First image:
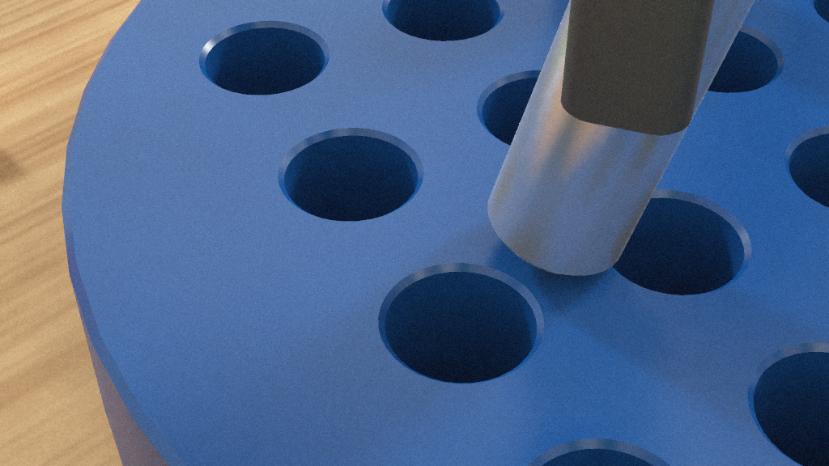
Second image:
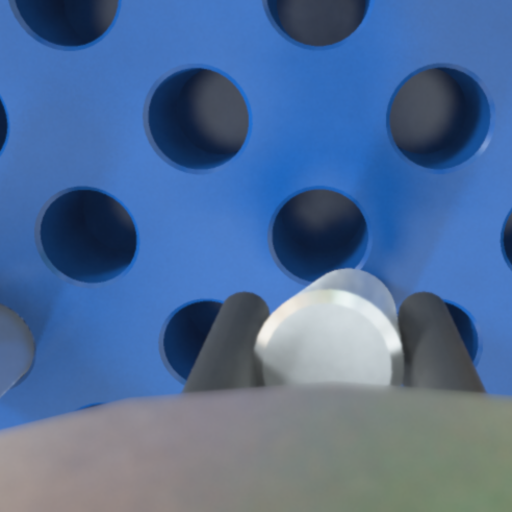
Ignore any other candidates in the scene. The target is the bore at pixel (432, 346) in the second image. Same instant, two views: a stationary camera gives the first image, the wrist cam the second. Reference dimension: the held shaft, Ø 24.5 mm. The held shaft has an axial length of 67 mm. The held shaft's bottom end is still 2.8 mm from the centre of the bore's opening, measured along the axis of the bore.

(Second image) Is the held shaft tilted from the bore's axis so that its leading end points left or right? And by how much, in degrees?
Right, 1.2°
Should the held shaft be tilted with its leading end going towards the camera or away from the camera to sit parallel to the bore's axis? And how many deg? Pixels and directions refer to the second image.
Towards, 14.7°
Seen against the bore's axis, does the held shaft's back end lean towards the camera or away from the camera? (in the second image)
Towards
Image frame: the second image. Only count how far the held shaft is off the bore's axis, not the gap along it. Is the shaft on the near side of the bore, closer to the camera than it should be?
Yes
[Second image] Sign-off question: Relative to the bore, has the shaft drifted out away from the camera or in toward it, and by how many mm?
In toward the camera, 14.4 mm
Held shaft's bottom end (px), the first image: (552, 232)
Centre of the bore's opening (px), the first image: (461, 320)
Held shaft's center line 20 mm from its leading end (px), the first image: (592, 144)
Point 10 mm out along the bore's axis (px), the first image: (462, 276)
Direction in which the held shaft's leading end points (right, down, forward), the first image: [-0.26, 0.71, 0.66]
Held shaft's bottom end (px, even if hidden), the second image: (349, 315)
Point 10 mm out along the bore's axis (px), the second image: (438, 362)
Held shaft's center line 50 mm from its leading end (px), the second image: (334, 348)
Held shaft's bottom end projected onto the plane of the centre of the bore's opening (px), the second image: (348, 311)
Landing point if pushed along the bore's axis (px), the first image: (550, 243)
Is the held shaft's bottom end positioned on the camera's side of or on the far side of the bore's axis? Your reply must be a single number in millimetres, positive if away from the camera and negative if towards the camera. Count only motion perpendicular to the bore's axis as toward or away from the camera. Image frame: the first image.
20.0
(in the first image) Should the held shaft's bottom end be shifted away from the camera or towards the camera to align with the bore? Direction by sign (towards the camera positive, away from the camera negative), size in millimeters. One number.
20.0
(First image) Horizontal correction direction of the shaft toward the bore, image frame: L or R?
L
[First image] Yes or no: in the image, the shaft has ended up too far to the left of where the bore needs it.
No
